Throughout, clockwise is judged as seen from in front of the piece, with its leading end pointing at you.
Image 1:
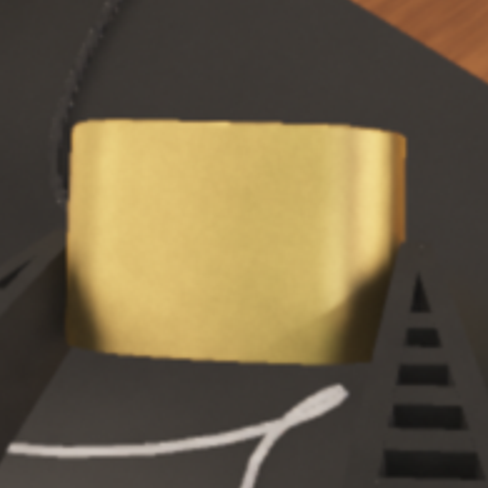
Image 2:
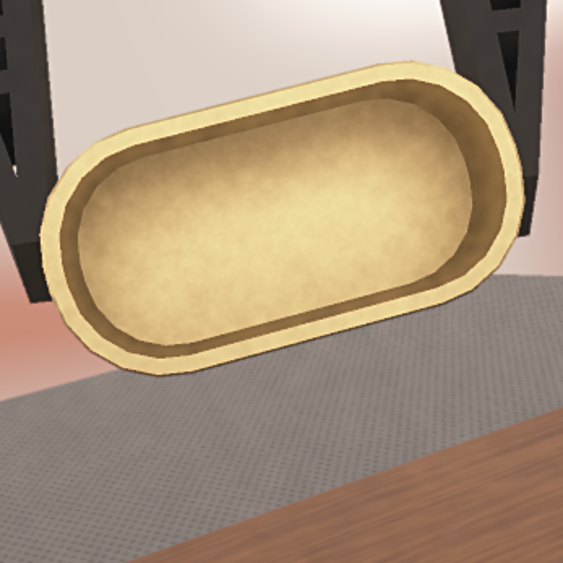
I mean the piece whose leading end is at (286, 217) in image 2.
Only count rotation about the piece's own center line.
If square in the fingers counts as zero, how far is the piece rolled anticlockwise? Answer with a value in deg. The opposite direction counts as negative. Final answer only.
7

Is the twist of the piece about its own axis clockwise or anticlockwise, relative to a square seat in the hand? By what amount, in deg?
7° anticlockwise
